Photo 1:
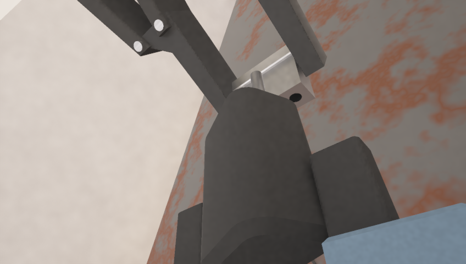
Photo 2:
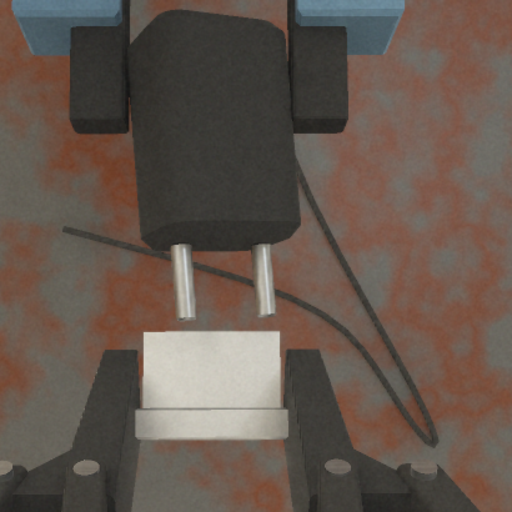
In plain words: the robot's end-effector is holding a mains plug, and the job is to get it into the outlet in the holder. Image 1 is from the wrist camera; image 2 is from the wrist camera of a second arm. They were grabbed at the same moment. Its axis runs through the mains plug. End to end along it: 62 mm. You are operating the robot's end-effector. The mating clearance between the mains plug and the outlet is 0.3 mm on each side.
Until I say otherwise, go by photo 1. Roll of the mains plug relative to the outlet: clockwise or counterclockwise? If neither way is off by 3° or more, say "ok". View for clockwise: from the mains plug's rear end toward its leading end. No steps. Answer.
counterclockwise

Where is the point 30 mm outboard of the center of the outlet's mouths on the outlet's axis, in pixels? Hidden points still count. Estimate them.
(287, 172)

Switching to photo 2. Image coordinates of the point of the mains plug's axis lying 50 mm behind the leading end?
(208, 86)

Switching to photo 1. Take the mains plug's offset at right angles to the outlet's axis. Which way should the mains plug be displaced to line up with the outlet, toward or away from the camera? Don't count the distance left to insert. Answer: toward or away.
away

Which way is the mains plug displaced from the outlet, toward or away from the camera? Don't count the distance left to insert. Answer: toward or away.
toward

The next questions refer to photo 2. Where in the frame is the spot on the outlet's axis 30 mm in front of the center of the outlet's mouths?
(211, 208)

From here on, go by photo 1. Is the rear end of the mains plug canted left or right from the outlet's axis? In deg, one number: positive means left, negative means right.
-2

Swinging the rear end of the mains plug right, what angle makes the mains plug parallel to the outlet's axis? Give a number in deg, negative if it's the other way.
-2

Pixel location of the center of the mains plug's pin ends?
(244, 94)

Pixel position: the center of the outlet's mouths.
(275, 109)

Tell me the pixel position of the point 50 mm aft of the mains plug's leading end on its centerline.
(259, 215)

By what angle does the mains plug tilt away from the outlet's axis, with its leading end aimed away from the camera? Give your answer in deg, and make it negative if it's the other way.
6

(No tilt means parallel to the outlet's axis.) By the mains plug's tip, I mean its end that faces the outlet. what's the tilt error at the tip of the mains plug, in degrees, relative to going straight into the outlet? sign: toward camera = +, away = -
-6°

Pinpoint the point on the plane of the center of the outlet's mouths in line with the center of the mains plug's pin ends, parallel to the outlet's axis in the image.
(244, 92)

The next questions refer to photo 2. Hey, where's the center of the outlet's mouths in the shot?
(211, 335)

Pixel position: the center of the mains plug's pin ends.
(227, 318)

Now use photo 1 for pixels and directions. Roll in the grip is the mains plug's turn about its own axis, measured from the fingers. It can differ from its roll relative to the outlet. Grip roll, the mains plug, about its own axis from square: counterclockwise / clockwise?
counterclockwise

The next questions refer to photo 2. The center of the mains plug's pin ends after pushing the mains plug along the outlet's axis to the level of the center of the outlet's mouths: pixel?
(227, 324)

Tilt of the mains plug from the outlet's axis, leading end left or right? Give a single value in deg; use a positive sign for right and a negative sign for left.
4

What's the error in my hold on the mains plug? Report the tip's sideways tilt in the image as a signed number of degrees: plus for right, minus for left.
4°
